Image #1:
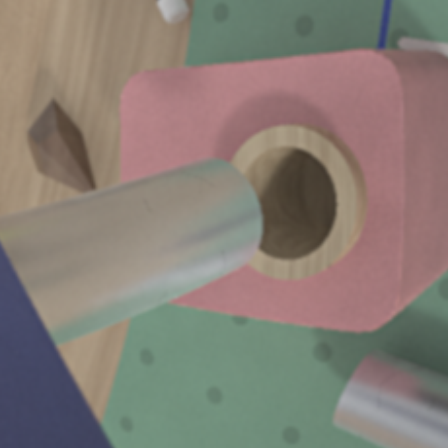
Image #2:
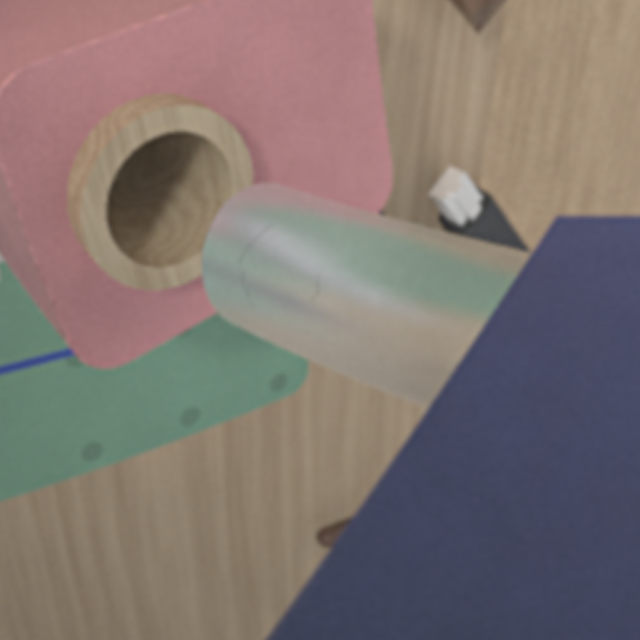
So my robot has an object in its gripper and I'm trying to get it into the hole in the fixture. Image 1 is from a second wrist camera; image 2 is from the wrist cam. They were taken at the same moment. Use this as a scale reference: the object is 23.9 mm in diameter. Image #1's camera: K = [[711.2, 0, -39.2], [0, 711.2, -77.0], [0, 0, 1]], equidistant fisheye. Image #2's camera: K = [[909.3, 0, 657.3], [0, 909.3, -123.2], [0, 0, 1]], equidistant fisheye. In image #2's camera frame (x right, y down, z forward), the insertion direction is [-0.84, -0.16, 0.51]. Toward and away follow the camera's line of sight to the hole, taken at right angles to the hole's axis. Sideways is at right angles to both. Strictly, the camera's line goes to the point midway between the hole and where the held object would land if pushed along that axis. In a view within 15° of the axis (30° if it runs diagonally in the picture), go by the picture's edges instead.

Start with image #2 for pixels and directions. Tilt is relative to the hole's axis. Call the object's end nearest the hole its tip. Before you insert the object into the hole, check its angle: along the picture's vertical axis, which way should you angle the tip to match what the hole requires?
Up
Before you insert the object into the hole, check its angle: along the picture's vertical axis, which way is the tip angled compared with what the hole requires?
Down
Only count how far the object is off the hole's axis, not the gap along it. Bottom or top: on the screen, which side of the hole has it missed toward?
top
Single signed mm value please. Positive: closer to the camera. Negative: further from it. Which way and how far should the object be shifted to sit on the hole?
2.5
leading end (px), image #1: (215, 214)
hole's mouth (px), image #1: (285, 203)
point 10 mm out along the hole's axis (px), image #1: (262, 211)
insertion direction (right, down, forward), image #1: [0.82, 0.15, 0.56]
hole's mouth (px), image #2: (171, 200)
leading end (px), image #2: (261, 256)
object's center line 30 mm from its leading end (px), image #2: (406, 309)
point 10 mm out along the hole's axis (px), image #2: (201, 226)
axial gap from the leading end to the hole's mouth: 22.7 mm
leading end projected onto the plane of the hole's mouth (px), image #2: (188, 198)
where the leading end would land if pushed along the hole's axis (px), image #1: (272, 198)
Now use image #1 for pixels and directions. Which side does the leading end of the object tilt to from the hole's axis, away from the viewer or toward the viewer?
toward
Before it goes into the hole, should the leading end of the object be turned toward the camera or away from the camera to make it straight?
away
